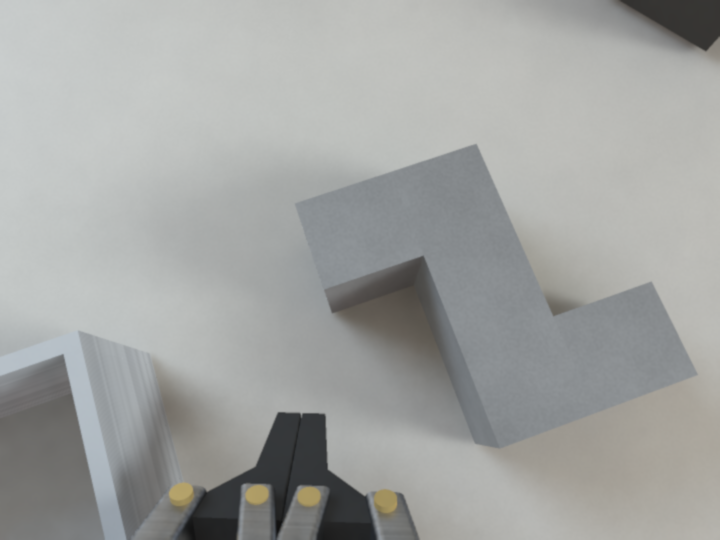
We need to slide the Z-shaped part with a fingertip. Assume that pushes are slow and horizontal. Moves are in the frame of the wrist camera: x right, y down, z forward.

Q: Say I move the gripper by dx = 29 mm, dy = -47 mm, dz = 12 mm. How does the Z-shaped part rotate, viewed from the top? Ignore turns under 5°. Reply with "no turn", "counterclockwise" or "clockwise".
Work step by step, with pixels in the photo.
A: The push goes from [301, 427] to [413, 240].
In the photo, it goes mostly up.
The center of mass is at [475, 299]. Projected to the push's height, it's at [478, 296].
The push's line passes left of the center of mass.
Pushing up, left of the center of mass, turns it clockwise.
Answer: clockwise
